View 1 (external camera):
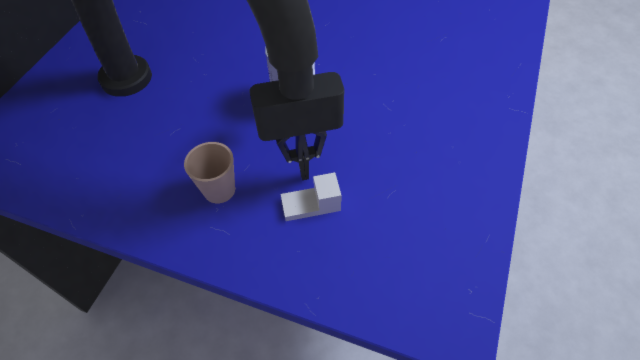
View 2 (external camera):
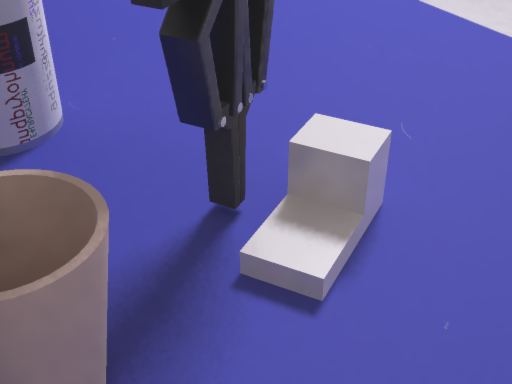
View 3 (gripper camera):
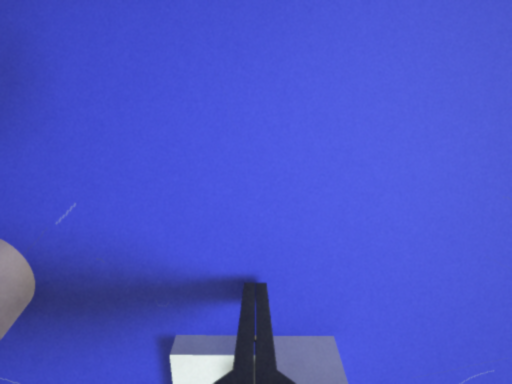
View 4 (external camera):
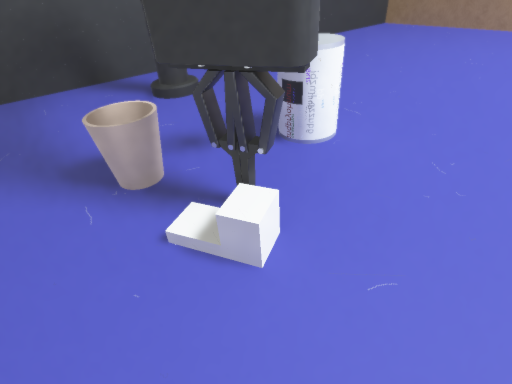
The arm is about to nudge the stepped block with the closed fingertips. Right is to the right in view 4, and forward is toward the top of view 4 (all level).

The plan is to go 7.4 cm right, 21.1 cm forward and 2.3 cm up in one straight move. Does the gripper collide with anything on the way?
Yes.
